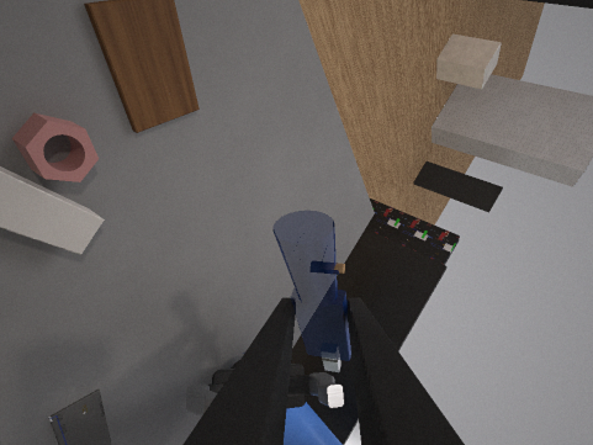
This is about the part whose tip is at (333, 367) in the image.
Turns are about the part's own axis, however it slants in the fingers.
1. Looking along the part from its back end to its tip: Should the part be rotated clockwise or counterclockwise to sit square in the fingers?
counterclockwise
